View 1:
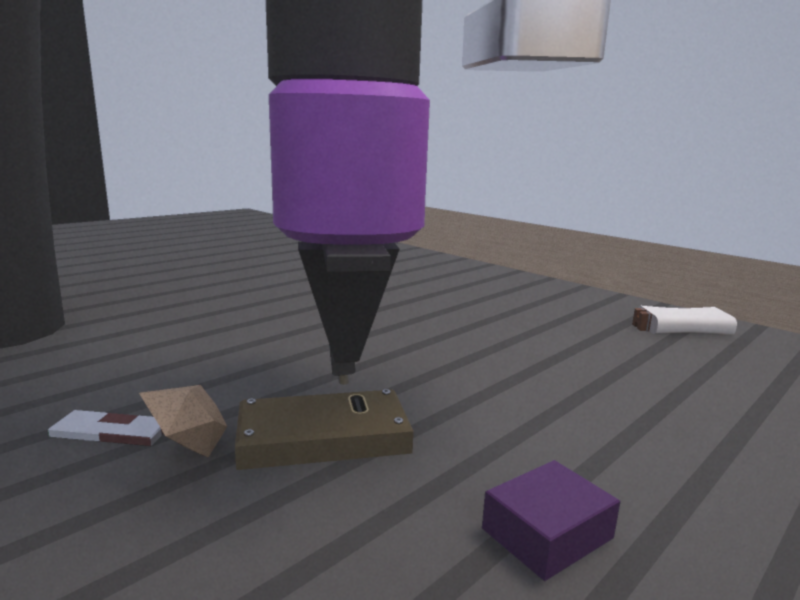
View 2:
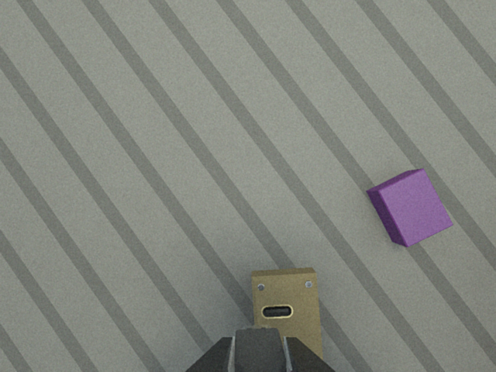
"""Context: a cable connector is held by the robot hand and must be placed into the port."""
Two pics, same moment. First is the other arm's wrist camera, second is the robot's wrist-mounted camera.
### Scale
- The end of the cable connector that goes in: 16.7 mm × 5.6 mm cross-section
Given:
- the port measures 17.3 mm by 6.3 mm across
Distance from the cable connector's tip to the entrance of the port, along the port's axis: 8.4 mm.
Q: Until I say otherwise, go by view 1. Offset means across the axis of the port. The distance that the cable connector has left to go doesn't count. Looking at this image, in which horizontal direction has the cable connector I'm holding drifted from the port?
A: To the left.
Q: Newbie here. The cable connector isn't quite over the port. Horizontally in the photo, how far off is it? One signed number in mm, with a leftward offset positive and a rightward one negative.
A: +6.9 mm
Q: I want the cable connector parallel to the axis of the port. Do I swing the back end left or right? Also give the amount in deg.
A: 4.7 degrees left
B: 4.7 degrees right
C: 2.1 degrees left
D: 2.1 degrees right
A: B
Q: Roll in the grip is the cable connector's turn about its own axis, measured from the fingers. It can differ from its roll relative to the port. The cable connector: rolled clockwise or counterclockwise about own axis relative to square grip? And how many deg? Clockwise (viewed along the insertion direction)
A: clockwise, 0.2 degrees
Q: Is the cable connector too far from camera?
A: Yes
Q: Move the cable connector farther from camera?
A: No
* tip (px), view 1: (343, 376)
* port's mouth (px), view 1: (358, 403)
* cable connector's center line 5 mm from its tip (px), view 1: (342, 367)
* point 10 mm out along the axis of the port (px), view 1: (358, 384)
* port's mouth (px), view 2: (277, 311)
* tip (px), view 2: (256, 329)
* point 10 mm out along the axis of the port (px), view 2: (278, 320)
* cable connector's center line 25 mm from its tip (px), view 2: (260, 365)
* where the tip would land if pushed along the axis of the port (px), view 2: (256, 321)
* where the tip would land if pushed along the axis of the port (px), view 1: (343, 392)
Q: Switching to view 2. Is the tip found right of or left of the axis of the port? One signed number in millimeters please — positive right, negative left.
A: -12.8
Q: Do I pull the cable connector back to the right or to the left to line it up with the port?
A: right
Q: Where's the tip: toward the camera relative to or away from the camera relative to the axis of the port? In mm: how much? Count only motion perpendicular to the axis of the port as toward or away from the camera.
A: away, 5.0 mm
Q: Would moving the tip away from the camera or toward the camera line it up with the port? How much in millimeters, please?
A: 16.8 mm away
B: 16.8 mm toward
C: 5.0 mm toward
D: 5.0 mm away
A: C
